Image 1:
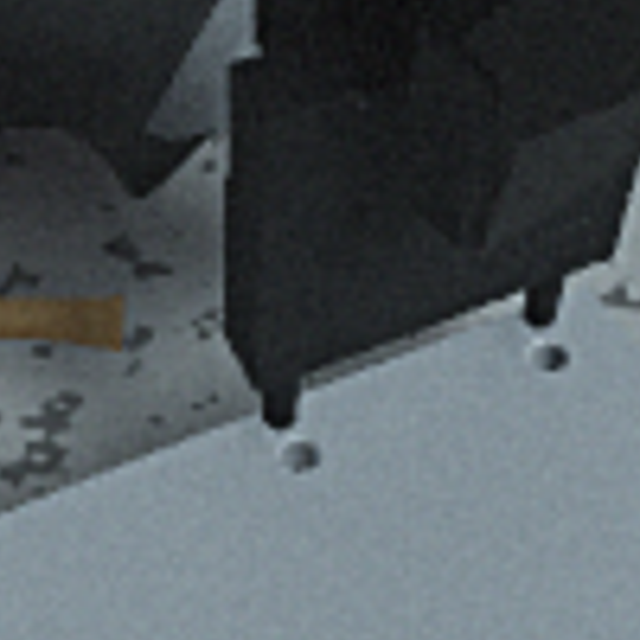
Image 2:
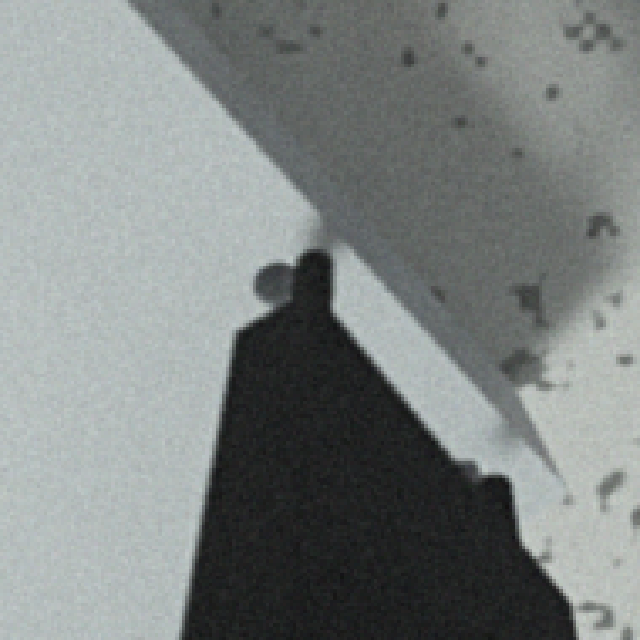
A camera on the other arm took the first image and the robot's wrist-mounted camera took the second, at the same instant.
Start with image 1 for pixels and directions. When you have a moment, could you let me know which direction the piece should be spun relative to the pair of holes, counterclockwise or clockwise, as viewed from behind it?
Counterclockwise
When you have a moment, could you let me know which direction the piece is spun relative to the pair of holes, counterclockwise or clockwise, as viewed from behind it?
Clockwise
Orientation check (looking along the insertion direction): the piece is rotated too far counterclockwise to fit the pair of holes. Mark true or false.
False
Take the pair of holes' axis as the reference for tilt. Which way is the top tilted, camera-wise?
Toward the camera.
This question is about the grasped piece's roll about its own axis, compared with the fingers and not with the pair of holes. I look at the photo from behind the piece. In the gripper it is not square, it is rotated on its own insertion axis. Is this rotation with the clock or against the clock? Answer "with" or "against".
with
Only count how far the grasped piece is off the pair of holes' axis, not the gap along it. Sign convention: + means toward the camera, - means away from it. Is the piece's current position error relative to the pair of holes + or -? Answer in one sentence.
The error is -.
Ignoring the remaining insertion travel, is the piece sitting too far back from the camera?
Yes.
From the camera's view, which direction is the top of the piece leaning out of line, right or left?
Right
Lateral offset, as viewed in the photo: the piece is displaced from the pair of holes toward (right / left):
Left
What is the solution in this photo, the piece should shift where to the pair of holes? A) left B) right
B
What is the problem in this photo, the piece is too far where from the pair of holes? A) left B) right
A
